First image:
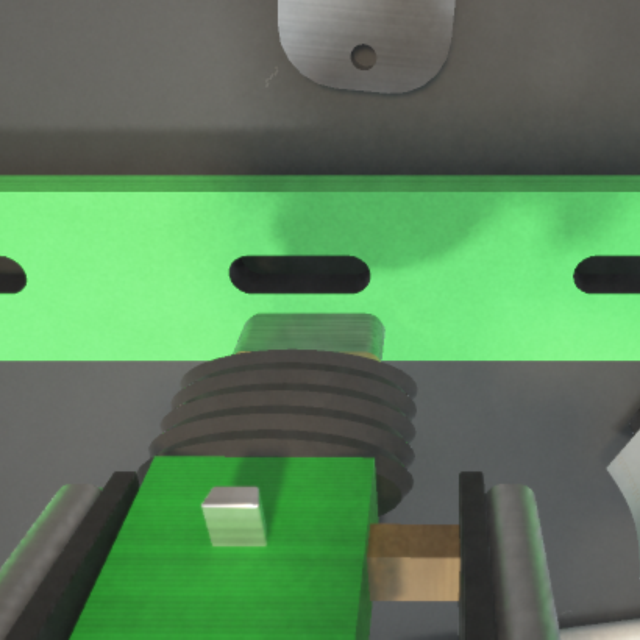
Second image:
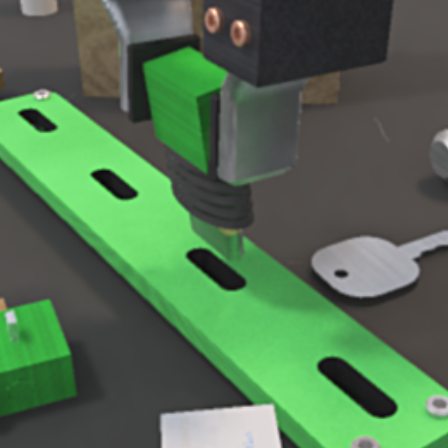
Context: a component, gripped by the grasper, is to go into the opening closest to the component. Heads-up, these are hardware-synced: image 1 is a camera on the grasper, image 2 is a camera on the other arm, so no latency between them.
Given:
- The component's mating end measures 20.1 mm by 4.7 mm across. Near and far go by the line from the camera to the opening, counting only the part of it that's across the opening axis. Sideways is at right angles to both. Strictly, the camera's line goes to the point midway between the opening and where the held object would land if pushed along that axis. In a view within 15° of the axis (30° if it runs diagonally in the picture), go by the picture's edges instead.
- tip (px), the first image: (315, 325)
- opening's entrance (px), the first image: (299, 275)
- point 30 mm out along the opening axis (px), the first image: (246, 409)
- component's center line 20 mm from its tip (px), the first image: (285, 440)
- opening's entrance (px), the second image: (215, 268)
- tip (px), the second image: (217, 241)
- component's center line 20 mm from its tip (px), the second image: (207, 171)
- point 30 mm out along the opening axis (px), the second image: (211, 163)
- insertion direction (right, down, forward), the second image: [0.00, 0.86, 0.51]
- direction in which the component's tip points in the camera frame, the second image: [0.09, 0.82, 0.56]
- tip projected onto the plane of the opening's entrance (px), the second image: (218, 279)
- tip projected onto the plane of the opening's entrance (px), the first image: (328, 285)
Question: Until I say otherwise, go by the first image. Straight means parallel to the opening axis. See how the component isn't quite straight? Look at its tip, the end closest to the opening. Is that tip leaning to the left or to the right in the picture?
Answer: Left
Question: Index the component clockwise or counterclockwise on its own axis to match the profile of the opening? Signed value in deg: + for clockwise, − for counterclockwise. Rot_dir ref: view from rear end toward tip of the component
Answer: 0
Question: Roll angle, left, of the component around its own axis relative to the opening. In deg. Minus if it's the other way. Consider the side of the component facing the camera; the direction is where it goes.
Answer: 0
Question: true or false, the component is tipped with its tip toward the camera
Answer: true
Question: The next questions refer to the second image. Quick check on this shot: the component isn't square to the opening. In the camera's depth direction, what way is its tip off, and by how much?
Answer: Away from the camera, 3°
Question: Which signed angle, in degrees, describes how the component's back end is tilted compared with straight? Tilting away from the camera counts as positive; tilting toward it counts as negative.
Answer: -3°
